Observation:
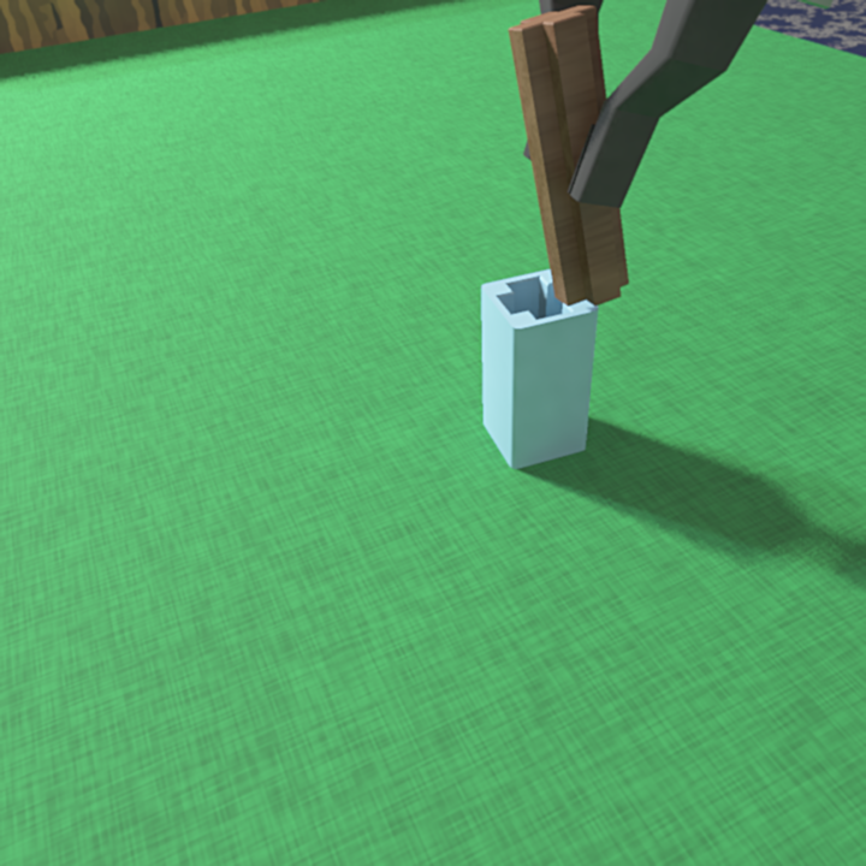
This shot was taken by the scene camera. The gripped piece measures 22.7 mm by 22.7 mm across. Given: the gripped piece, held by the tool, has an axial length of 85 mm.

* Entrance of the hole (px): (538, 296)
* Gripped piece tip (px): (591, 291)
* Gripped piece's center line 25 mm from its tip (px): (581, 220)
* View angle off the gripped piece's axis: 65°
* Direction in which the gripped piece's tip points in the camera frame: [0.24, 0.82, 0.52]
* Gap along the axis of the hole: 9 mm
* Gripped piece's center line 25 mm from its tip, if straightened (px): (598, 222)
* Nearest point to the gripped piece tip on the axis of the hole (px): (539, 275)
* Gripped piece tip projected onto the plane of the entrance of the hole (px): (590, 313)
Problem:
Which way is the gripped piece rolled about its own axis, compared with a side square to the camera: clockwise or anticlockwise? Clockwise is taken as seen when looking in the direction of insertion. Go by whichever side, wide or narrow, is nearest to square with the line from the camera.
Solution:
Anticlockwise
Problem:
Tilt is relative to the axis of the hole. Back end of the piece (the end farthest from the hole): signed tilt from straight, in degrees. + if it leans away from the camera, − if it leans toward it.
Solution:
6°
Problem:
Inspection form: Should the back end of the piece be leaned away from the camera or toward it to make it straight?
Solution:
The back end should be leaned 6° toward the camera.
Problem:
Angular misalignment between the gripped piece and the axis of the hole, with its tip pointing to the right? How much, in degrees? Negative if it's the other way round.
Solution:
+12
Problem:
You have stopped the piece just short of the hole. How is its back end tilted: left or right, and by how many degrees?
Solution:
Left, 12°
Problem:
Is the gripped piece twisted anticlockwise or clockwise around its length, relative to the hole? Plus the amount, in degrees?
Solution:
0°
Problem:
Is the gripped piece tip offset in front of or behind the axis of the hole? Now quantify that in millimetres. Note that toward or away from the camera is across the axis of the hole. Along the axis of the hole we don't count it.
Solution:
10 mm in front
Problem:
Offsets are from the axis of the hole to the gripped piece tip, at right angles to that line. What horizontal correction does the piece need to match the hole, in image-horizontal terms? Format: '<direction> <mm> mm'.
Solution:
left 18 mm
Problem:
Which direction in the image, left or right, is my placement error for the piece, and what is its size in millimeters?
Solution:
Right, 18 mm
